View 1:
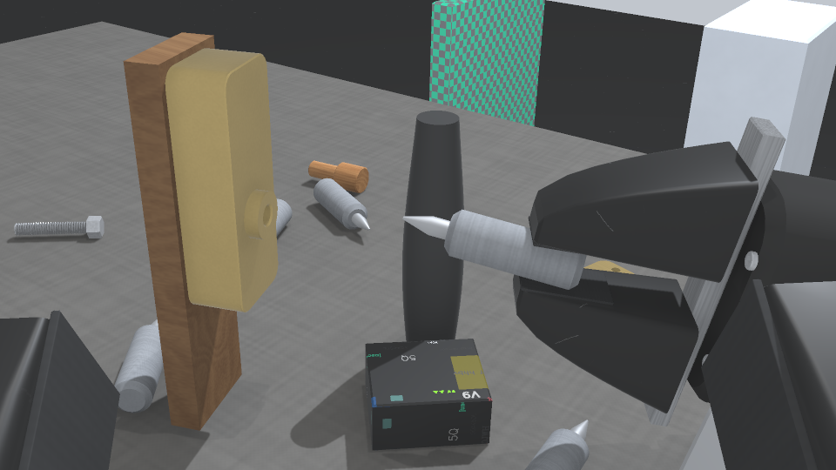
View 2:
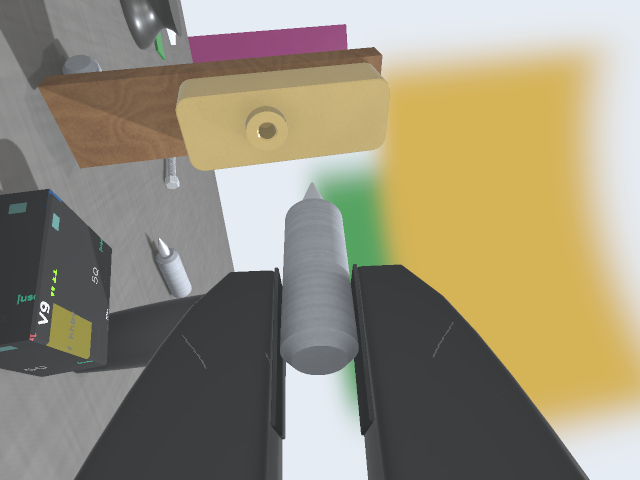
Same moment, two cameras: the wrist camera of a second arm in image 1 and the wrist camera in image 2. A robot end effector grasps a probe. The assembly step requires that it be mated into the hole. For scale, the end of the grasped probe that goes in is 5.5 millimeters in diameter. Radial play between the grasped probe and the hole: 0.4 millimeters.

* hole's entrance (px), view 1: [267, 215]
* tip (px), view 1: [403, 217]
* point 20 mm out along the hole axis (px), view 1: [329, 224]
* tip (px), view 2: [312, 183]
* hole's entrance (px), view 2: [267, 131]
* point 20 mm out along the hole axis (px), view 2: [273, 159]
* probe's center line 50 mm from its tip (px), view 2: [319, 347]
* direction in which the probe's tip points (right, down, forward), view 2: [-0.04, -0.68, 0.73]
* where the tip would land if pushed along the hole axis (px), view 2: [289, 113]
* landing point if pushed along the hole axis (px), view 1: [258, 198]
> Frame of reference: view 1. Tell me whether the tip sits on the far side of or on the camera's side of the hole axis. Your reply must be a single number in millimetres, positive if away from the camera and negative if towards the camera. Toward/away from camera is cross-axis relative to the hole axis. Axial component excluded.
-9.1
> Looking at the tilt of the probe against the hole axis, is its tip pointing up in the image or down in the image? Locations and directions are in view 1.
up
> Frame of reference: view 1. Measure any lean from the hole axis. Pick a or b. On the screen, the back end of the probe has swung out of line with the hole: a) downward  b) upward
a
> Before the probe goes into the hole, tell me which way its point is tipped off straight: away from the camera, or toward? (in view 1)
Toward
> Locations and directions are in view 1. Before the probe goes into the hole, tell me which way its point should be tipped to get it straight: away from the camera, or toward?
Away
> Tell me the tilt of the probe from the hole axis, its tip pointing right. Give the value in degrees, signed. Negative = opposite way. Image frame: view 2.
9
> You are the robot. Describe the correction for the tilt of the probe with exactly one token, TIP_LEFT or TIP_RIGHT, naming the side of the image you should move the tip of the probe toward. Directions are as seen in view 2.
TIP_LEFT
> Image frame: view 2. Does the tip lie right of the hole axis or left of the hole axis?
right
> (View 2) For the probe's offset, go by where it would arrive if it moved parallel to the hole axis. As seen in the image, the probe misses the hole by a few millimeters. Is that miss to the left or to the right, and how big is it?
To the right, 9.2 mm
